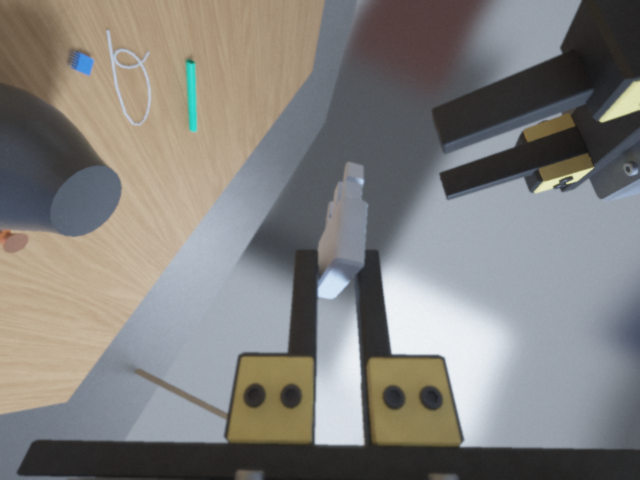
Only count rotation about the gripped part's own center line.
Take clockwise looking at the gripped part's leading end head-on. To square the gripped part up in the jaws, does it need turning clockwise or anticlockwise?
clockwise
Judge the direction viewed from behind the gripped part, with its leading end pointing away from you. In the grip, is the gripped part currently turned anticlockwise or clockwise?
clockwise
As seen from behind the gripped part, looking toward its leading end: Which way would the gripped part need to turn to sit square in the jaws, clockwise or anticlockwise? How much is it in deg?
13.5° anticlockwise
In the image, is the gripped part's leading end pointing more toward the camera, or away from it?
away
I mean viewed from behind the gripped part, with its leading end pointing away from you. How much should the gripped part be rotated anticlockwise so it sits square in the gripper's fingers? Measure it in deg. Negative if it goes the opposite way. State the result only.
13.5
